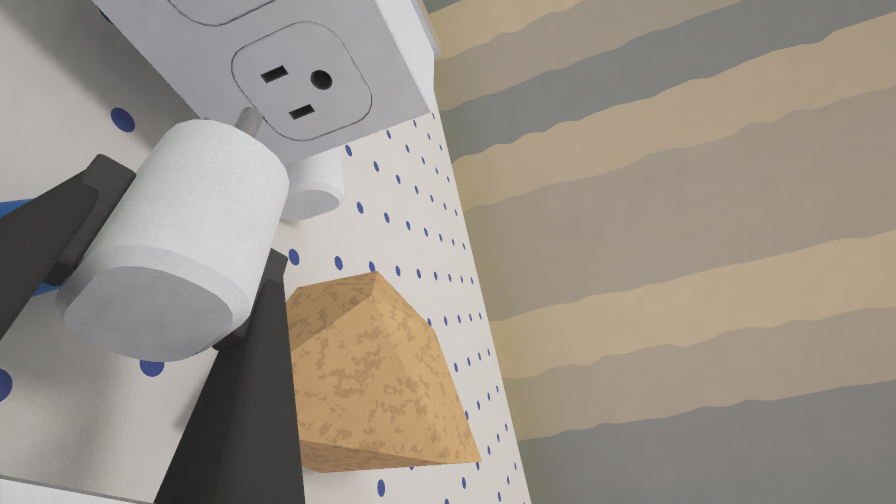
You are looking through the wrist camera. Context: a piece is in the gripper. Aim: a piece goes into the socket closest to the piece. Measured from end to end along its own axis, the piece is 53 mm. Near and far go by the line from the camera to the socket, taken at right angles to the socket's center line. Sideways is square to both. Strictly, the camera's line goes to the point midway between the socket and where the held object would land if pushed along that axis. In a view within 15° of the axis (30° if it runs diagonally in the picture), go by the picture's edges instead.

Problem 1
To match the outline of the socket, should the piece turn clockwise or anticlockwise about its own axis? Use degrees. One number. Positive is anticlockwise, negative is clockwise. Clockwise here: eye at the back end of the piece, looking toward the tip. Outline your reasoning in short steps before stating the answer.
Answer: Across its tip, its midline runs from [210, 110] to [266, 148]
Matched to the socket, that would run from [217, 104] to [259, 152]
So it's rolled about 20° anticlockwise
Answer: -20

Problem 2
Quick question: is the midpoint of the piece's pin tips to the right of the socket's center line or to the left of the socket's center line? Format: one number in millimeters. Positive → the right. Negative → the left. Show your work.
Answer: Tip at [239, 129], socket at [303, 87]
Gap along the axis ≈ 28.2 mm
Pushed straight in, it lands at [268, 70]
Its miss has a component of 39.6 px to the left
Scale that way ≈ 3.98 px/mm
Offset = 39.6 / 3.98 = 9.9 mm
Answer: -9.9
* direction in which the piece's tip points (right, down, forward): [-0.02, -0.75, 0.66]
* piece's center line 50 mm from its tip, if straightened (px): [155, 304]
